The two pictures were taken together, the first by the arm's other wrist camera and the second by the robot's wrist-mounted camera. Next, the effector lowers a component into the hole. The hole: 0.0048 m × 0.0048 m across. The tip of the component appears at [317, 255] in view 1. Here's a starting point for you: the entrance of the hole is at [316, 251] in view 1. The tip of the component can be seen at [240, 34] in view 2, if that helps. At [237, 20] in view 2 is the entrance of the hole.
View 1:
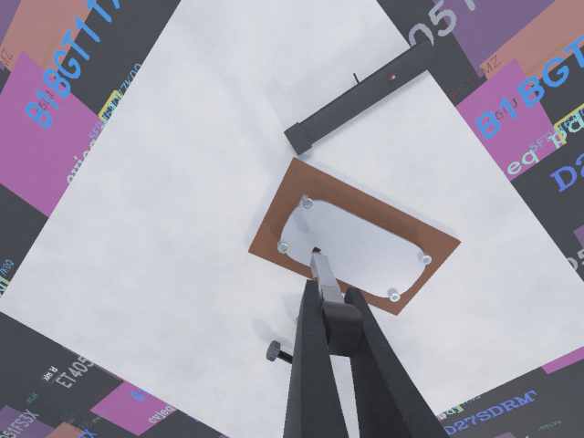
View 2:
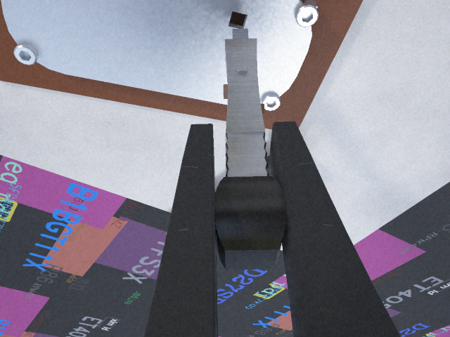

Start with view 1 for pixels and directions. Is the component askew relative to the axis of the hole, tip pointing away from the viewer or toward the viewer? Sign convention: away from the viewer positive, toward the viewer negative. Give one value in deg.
8
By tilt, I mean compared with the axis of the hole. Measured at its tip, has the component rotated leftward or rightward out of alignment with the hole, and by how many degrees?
Leftward, 4°
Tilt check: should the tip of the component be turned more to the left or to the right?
right
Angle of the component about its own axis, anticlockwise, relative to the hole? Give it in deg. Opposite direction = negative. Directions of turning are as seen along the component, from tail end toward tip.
16
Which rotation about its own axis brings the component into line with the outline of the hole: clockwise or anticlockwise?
Clockwise
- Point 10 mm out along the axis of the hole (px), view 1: [317, 259]
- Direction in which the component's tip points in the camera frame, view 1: [-0.02, -0.25, 0.97]
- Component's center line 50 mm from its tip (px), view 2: [246, 172]
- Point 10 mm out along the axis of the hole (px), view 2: [239, 36]
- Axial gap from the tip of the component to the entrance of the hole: 7.2 mm
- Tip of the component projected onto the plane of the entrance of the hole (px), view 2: [238, 24]
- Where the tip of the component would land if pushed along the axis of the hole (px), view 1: [316, 249]
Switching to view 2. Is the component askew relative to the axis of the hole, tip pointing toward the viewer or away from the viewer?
Toward
